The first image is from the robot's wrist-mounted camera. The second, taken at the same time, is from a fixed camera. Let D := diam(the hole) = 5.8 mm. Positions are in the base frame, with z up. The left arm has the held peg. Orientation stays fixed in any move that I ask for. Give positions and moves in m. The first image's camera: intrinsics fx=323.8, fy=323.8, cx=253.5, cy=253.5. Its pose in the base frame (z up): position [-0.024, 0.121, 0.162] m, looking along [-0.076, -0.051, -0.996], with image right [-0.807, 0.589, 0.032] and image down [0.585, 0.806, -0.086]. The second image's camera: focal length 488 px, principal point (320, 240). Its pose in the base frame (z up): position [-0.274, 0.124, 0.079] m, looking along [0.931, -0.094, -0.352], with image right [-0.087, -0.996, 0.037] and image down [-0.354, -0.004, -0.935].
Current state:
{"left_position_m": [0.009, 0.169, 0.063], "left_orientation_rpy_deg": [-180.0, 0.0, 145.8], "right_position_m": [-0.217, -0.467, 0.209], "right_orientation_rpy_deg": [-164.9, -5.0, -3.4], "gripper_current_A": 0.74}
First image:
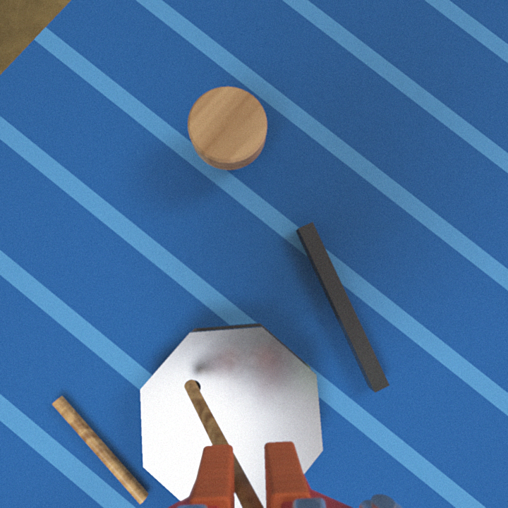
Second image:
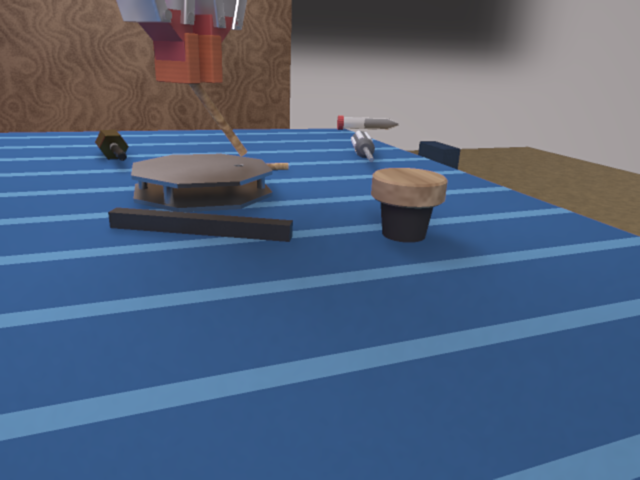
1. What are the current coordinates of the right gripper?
[-0.217, -0.467, 0.209]

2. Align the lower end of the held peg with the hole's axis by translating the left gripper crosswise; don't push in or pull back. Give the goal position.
[0.011, 0.172, 0.063]

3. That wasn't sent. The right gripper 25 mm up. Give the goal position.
[-0.217, -0.467, 0.234]

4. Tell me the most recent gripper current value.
0.74 A
